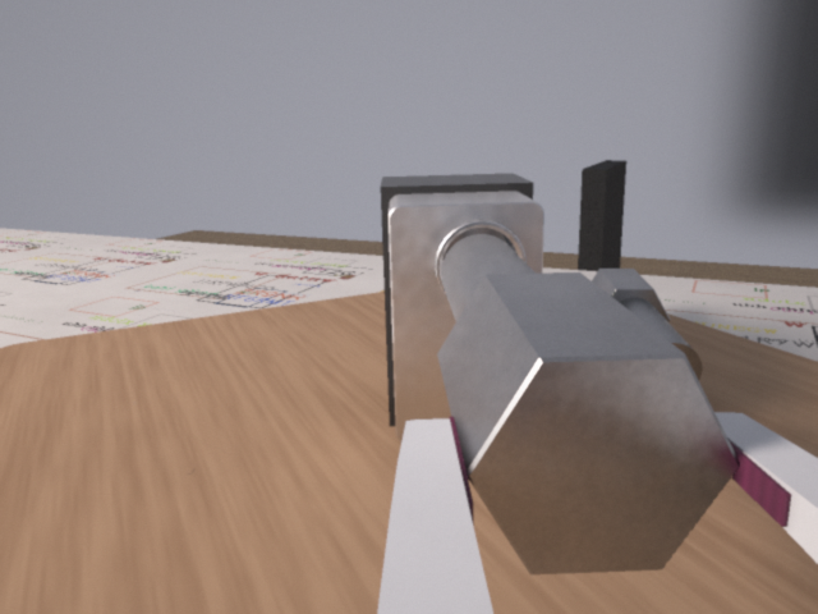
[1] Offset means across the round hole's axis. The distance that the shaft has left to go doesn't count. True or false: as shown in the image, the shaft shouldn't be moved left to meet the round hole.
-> True
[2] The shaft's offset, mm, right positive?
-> -1.7 mm
